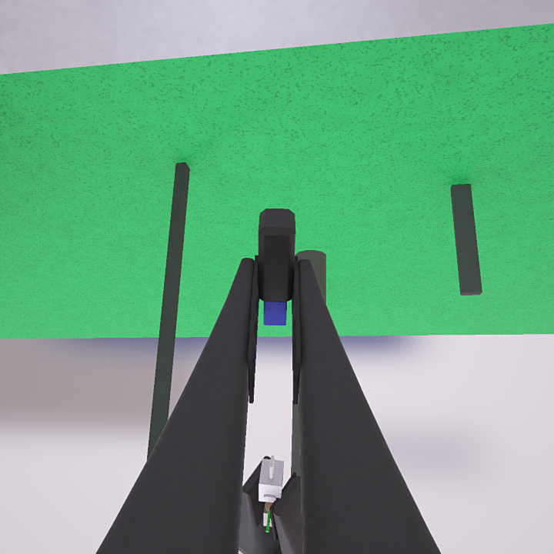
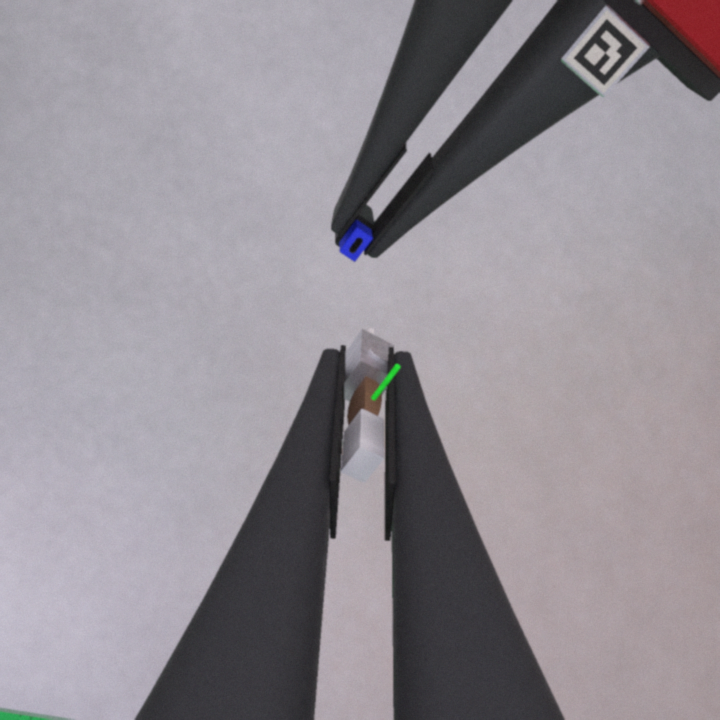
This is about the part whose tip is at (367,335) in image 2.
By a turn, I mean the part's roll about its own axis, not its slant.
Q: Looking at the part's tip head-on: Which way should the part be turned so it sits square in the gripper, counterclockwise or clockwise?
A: Clockwise

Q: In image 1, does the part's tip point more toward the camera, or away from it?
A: Toward

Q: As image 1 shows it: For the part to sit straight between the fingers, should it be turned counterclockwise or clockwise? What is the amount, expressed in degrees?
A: 29° clockwise

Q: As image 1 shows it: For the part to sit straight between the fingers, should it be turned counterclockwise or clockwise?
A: Clockwise

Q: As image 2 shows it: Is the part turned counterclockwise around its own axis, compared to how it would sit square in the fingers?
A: No
